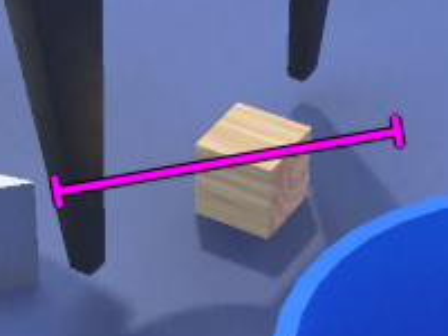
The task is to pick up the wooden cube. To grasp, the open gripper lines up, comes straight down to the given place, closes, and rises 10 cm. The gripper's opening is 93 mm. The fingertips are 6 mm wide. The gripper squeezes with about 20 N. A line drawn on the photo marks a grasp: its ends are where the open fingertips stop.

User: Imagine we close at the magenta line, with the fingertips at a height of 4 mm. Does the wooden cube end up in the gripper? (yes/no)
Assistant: no
